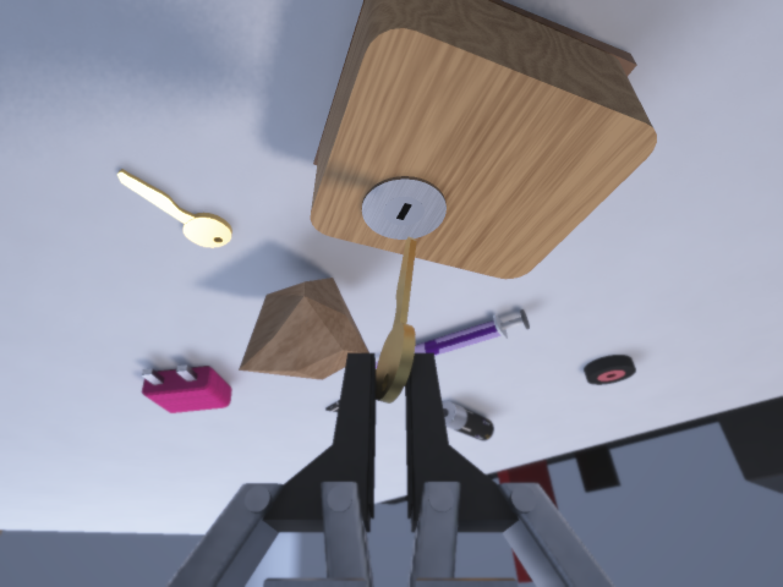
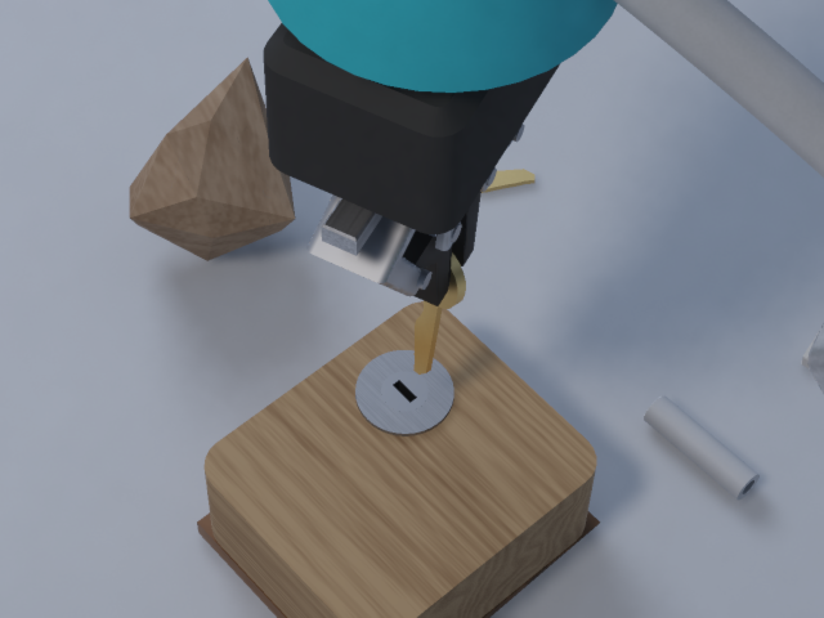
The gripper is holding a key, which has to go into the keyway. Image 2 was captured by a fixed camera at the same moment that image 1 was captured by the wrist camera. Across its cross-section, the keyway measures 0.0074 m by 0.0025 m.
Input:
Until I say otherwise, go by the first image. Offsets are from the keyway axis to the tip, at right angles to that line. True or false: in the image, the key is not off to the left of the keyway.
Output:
True

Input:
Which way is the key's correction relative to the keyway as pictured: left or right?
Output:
Left

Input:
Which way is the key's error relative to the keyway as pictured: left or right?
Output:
Right

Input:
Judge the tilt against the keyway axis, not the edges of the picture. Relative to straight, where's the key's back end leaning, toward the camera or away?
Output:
It's leaning toward the camera.

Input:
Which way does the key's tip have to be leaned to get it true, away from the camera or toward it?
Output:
Toward

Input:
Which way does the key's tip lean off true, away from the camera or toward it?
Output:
Away

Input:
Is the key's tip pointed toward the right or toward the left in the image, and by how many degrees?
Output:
Toward the right, 7°

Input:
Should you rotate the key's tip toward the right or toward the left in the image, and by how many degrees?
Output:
Toward the left, 7°

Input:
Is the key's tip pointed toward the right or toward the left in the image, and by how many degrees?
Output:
Toward the right, 7°

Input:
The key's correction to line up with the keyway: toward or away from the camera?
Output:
Away

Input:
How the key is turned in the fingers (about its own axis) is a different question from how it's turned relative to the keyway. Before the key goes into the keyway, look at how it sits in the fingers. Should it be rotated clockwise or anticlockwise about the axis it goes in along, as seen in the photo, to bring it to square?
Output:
It should be rotated anticlockwise.

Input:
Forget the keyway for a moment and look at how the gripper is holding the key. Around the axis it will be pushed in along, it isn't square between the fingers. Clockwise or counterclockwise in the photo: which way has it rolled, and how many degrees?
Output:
clockwise, 21 degrees

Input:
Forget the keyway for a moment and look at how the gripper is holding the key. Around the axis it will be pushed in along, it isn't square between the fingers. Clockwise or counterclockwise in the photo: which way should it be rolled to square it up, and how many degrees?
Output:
counterclockwise, 21 degrees
